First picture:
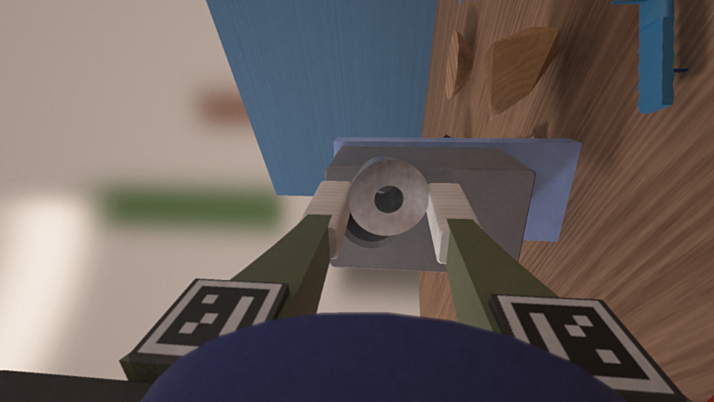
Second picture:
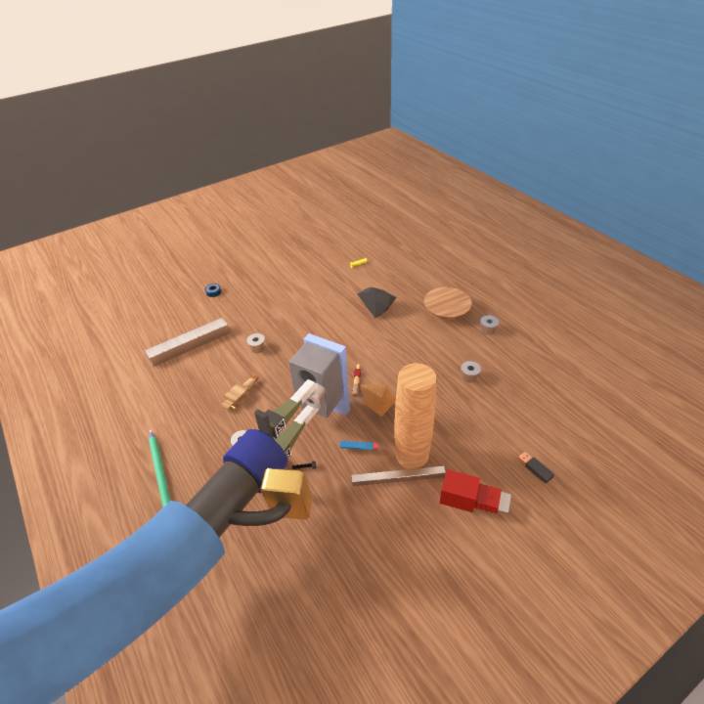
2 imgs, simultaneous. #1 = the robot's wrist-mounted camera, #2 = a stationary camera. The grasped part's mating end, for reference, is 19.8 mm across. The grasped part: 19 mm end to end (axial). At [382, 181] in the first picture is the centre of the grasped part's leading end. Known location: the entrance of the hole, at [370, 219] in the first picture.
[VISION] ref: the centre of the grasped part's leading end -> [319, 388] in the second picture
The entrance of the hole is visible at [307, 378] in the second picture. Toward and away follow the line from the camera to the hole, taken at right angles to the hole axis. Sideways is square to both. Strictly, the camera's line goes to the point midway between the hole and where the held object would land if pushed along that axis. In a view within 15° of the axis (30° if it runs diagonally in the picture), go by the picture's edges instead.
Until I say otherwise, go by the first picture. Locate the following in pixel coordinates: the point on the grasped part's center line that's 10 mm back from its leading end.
[385, 190]
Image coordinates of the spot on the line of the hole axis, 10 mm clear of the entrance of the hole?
[369, 230]
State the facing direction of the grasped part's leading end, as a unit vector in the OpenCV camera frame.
[-0.04, -0.37, 0.93]
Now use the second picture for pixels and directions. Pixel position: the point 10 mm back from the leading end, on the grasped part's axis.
[314, 395]
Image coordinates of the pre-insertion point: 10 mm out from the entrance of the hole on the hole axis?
[302, 384]
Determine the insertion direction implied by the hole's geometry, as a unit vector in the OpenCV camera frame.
[0.49, -0.63, 0.61]
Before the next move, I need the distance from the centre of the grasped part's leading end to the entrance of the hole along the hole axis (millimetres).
4
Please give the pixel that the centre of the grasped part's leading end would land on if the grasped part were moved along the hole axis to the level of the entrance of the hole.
[320, 386]
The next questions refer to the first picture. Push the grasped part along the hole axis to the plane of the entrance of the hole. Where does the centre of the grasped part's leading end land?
[382, 178]
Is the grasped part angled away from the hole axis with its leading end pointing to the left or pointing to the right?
Left
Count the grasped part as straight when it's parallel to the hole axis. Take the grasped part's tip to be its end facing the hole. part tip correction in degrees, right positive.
8.1
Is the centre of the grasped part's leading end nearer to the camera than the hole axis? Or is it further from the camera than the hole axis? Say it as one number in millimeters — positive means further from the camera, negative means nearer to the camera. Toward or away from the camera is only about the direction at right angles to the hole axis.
-19
